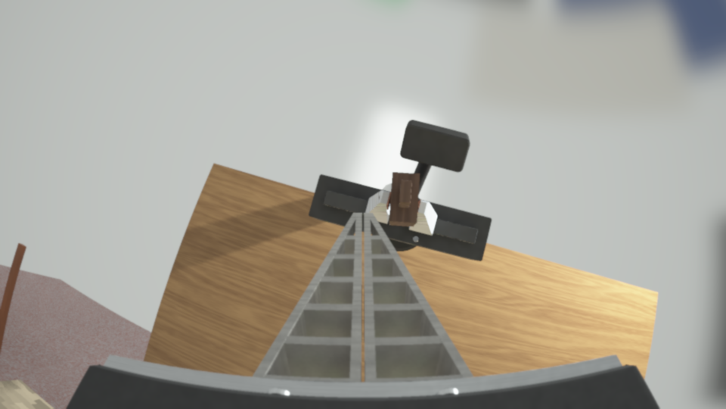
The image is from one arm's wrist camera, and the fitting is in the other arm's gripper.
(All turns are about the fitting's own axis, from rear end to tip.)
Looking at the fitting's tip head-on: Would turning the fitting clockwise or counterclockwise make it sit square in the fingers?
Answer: clockwise
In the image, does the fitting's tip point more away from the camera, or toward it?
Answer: toward
